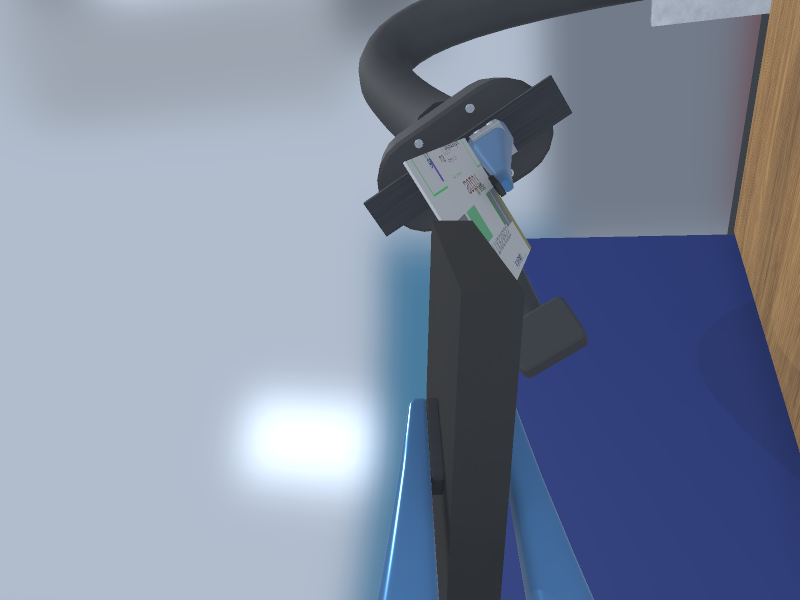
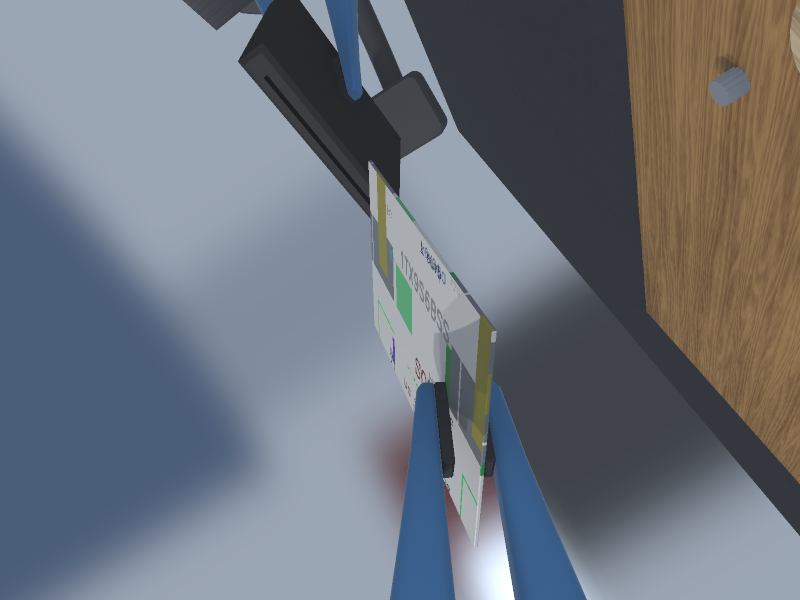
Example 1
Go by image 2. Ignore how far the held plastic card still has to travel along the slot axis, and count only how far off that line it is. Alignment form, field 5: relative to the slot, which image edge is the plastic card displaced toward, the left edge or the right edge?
Right edge

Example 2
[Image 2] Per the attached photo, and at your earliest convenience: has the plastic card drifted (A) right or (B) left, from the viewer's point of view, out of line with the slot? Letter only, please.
A

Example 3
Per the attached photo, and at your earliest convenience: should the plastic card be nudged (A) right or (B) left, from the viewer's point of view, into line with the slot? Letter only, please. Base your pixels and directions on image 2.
B

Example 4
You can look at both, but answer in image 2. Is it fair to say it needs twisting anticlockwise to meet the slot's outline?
Yes

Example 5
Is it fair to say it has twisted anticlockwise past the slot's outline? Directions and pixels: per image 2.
No

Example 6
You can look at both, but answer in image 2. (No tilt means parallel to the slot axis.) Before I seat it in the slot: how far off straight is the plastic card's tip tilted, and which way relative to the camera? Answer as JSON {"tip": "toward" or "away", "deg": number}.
{"tip": "away", "deg": 12}

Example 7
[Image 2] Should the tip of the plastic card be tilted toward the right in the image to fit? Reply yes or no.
yes

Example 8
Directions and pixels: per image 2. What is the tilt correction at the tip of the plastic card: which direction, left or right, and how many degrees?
Right, 14°

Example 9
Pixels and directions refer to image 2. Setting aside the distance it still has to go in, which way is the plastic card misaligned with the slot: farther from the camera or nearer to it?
Farther

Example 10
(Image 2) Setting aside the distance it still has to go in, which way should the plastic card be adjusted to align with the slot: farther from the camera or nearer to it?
Nearer
